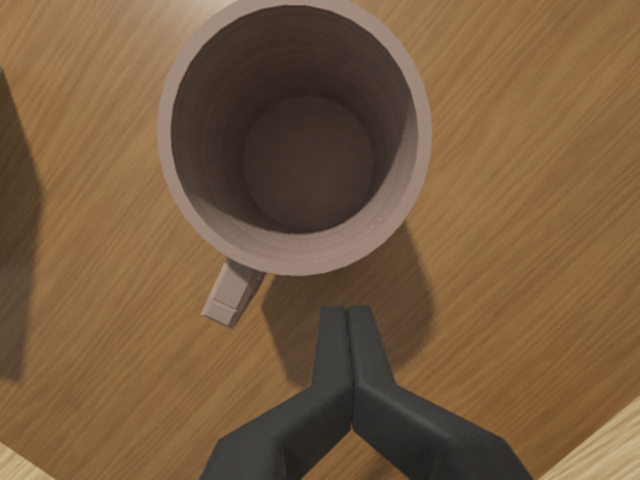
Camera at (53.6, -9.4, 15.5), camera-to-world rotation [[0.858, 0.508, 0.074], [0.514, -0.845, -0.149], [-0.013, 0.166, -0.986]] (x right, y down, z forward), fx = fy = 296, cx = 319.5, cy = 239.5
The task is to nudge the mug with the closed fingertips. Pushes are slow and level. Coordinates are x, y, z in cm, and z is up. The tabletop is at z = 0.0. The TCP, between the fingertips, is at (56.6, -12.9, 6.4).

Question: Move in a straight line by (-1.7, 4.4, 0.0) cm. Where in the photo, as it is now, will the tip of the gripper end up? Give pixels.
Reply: (372, 186)

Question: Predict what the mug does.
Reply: It slides, and turns counterclockwise by about 30° (seen from above).

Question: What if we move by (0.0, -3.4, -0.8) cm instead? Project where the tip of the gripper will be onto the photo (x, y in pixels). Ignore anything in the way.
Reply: (295, 392)

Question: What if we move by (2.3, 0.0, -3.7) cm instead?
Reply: (381, 316)

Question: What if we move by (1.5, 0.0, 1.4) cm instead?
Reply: (393, 378)

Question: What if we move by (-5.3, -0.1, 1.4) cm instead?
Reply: (178, 260)
